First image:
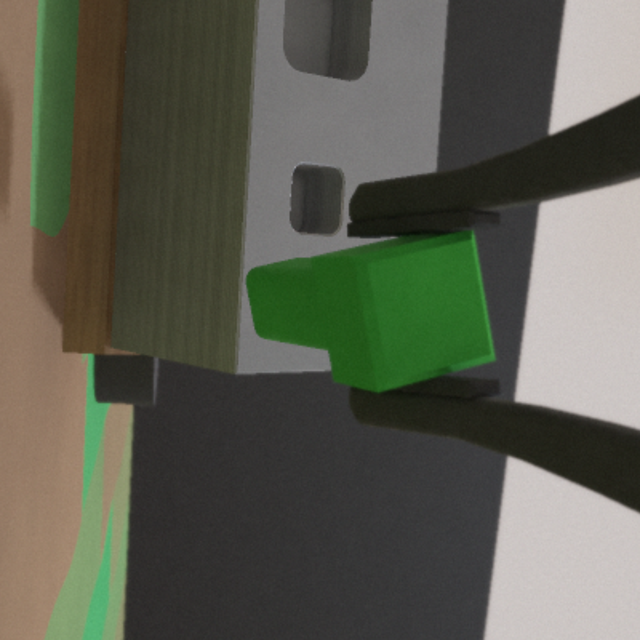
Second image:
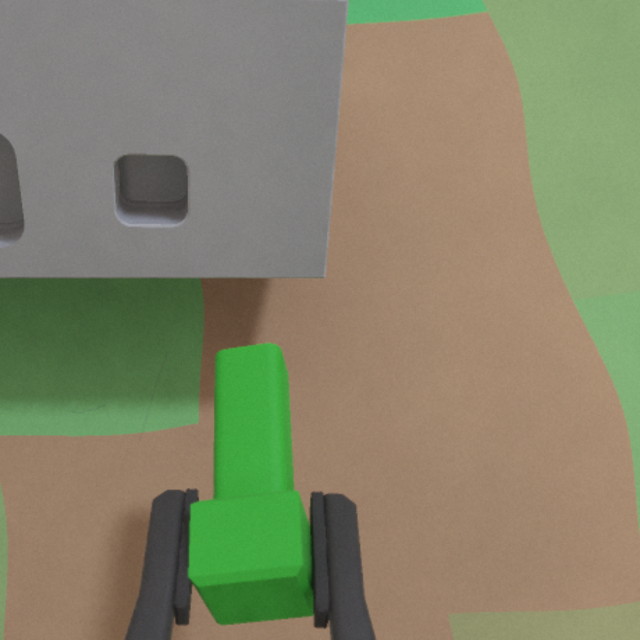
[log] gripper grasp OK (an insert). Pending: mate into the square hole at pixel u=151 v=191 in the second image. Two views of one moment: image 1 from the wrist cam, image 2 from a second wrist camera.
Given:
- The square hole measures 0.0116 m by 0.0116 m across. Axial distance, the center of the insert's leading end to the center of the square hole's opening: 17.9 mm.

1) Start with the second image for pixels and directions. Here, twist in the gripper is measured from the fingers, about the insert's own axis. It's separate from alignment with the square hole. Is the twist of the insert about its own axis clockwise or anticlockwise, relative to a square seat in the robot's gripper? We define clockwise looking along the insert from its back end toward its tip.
anticlockwise
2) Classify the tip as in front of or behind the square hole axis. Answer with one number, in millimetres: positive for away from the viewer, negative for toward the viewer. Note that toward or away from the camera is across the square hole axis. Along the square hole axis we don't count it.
22.3
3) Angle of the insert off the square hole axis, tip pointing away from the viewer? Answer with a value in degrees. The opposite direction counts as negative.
-18
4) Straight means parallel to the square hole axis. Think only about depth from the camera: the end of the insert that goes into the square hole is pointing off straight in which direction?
Toward the camera
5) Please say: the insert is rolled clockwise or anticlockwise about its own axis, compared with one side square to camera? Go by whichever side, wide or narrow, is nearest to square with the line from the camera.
anticlockwise
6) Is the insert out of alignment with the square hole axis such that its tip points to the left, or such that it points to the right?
right
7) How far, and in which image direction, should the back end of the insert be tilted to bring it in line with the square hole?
2° to the right
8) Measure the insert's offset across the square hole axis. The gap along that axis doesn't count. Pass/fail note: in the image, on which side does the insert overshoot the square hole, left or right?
Right
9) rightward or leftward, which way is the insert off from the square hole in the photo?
rightward
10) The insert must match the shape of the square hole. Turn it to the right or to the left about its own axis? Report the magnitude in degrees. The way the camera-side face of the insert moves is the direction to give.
14 degrees right
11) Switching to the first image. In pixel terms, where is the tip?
[283, 298]
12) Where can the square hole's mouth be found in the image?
[317, 199]
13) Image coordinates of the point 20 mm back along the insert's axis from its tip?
[346, 303]
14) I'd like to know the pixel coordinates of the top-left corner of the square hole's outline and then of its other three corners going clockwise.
[294, 161], [344, 168], [340, 235], [290, 231]
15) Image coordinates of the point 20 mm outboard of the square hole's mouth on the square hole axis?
[407, 199]
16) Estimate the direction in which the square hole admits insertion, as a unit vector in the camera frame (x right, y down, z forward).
[-0.59, -0.08, 0.81]
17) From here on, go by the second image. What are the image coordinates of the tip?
[252, 367]
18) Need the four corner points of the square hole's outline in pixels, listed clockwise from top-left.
[112, 155], [187, 156], [188, 225], [116, 225]
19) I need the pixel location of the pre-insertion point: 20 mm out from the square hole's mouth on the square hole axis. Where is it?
[147, 245]
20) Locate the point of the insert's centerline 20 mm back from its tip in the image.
[254, 474]
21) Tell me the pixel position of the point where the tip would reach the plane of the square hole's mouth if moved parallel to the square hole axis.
[246, 311]
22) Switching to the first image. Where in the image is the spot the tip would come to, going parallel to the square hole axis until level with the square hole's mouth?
[208, 289]
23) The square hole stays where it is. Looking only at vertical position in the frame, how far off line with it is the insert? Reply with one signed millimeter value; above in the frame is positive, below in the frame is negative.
-15.5 mm
